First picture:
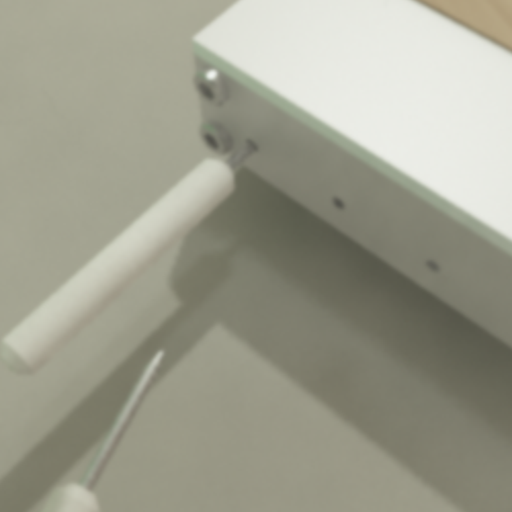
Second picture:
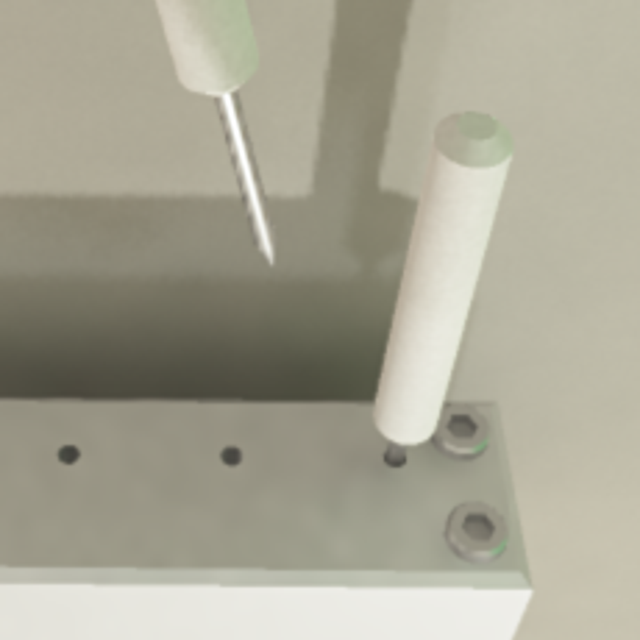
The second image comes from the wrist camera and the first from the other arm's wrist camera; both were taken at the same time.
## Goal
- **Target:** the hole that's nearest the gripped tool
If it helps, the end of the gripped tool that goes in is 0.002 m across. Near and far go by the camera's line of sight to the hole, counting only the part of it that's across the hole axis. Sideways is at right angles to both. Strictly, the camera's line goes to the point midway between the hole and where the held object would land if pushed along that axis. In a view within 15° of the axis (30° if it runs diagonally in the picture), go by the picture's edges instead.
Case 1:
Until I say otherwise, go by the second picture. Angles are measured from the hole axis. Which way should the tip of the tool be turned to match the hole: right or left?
Left
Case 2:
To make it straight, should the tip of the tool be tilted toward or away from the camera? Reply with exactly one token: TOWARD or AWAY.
AWAY
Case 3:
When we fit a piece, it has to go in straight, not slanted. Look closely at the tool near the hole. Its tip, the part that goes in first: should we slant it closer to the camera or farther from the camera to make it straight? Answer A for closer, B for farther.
B
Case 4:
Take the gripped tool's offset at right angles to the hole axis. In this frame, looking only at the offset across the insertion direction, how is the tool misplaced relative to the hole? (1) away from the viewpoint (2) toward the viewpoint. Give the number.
2
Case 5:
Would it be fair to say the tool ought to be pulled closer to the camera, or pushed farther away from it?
pushed
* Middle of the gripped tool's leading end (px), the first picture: (162, 350)
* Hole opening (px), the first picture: (338, 203)
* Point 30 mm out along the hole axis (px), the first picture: (210, 330)
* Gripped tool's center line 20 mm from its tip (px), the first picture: (90, 479)
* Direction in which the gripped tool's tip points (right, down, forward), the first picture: [0.45, -0.81, 0.38]
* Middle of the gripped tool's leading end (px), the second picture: (272, 264)
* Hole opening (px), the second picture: (231, 456)
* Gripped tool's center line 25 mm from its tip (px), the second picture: (213, 49)
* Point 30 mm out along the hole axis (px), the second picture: (246, 291)
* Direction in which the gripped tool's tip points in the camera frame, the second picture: [0.25, 0.72, 0.64]
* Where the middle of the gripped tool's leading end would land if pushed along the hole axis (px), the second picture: (249, 478)
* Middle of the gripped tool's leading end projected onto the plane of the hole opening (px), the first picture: (329, 186)
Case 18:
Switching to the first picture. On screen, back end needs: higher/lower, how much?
Higher, 16°
